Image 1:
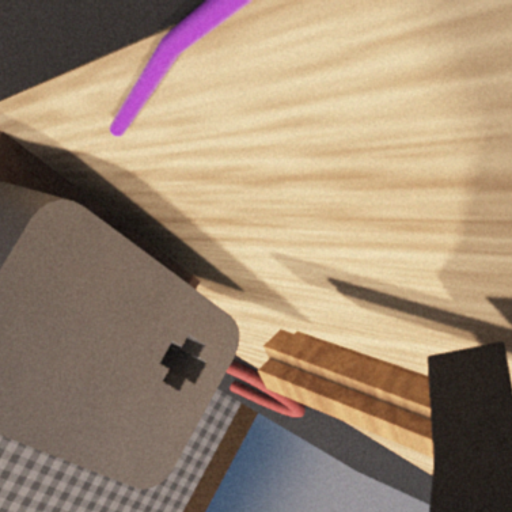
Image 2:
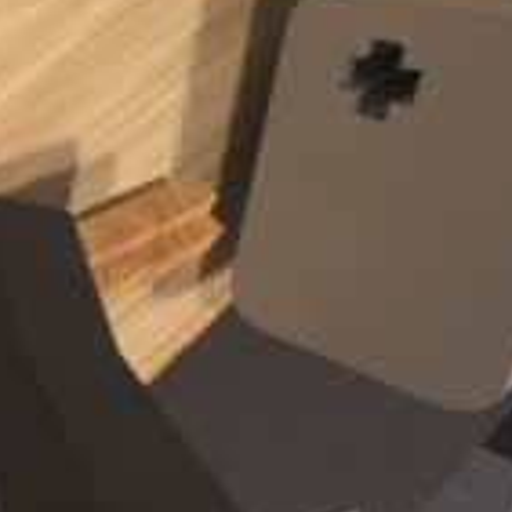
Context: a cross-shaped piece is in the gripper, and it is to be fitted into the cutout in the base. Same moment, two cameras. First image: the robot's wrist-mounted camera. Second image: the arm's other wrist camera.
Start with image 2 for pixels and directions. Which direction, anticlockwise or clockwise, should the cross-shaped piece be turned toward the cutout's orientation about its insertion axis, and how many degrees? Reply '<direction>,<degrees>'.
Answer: anticlockwise,23
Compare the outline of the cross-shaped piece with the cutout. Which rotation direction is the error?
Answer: Clockwise
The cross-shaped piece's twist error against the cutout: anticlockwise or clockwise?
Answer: The twist error is clockwise.
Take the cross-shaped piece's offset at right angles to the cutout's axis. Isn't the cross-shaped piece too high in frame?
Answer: No
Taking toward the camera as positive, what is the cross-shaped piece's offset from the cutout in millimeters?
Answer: -14.0 mm
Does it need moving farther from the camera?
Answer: No.
